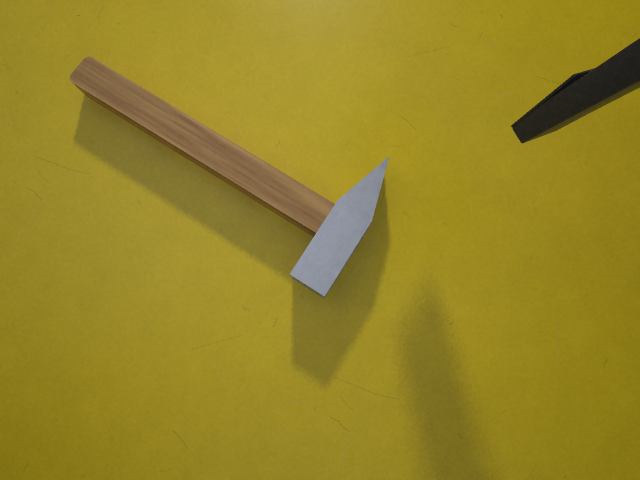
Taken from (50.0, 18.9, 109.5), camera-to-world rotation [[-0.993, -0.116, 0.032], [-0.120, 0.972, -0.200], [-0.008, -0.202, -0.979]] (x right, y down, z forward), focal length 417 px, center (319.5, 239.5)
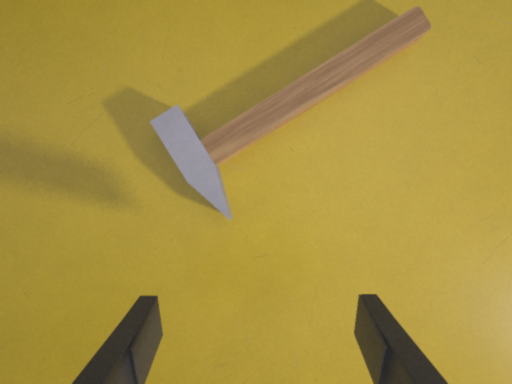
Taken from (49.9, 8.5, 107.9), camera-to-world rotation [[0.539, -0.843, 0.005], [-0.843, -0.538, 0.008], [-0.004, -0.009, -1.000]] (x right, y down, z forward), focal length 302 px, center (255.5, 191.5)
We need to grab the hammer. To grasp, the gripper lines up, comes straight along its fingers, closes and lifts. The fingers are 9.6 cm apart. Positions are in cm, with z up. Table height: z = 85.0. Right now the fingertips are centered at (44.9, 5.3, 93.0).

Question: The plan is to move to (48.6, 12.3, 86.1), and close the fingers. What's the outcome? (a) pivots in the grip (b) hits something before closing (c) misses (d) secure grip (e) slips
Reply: d

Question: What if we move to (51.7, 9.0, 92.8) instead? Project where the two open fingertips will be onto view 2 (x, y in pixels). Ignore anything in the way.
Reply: (171, 158) and (364, 156)

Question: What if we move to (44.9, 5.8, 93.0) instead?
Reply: (151, 309) and (346, 308)

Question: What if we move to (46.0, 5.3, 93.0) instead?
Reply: (172, 296) and (368, 295)

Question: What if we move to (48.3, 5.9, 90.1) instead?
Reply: (198, 240) and (361, 239)

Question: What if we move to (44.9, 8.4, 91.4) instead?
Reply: (121, 272) and (297, 271)

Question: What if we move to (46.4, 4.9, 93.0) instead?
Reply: (183, 294) and (379, 292)

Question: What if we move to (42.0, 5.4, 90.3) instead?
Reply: (145, 338) and (311, 337)

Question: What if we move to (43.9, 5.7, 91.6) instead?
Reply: (151, 317) and (330, 316)
